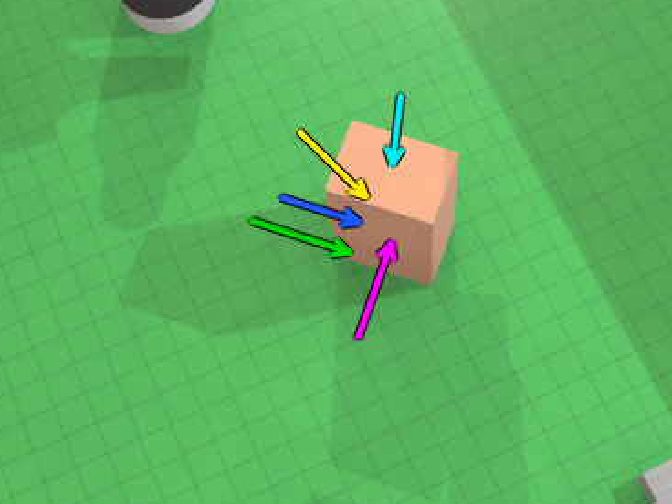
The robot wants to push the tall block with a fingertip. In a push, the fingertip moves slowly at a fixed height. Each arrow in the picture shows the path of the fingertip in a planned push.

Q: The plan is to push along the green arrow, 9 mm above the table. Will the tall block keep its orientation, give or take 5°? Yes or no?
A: No

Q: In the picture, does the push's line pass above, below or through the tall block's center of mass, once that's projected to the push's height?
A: Below it

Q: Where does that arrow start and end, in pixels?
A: From (252, 220) to (348, 252)
